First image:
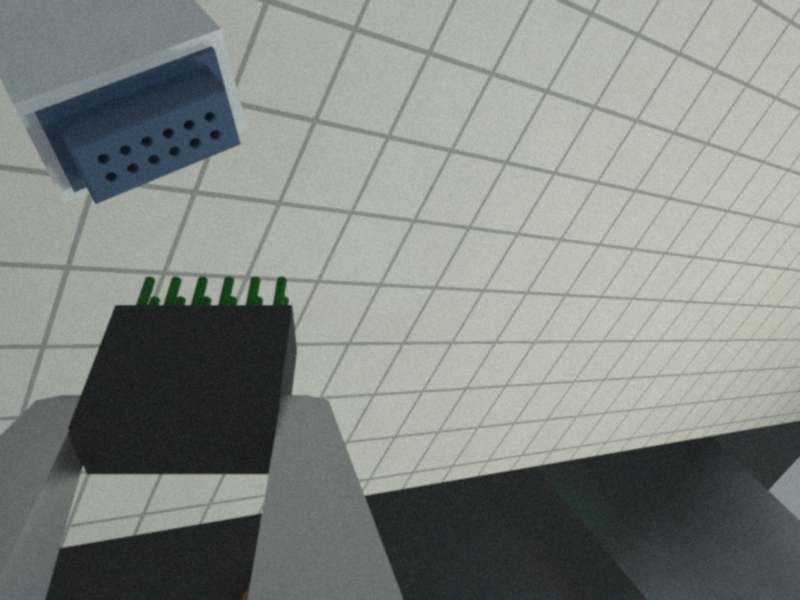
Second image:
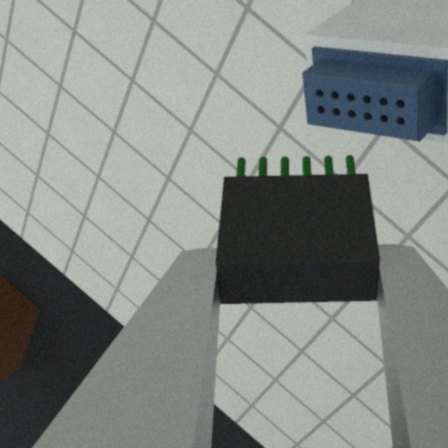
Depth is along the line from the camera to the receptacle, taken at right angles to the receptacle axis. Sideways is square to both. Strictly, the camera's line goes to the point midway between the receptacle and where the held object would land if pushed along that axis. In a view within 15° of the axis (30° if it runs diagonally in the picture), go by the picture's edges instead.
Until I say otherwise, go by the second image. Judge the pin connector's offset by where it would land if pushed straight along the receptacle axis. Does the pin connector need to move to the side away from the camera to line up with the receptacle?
Yes
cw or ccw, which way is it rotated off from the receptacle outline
cw
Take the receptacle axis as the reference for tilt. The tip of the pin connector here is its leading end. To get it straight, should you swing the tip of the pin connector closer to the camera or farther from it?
closer
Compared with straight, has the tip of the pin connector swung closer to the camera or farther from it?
farther
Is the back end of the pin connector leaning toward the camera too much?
Yes
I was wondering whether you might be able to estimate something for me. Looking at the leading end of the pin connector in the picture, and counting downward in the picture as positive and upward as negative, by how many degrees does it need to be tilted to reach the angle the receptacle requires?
+26°
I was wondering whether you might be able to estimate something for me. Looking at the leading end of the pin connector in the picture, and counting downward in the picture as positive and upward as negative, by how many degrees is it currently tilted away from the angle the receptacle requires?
-26°
